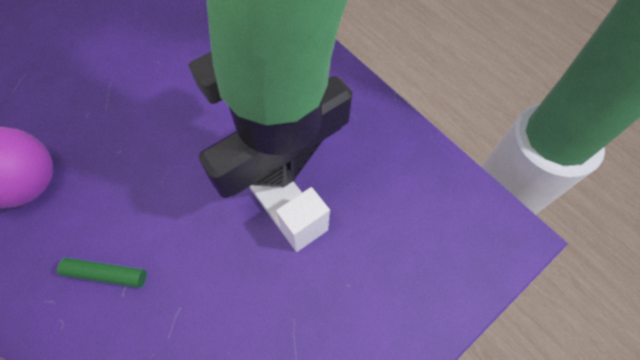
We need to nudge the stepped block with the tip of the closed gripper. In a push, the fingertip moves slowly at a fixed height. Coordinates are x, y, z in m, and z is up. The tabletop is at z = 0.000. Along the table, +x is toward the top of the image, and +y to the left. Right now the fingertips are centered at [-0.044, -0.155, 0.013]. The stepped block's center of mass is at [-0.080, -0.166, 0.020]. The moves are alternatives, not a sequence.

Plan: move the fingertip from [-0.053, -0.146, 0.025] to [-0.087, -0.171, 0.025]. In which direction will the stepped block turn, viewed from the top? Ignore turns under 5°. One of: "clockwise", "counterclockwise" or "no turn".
no turn

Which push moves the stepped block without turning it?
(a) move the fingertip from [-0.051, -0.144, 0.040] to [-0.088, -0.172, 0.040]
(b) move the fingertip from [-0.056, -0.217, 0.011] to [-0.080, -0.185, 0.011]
(a)
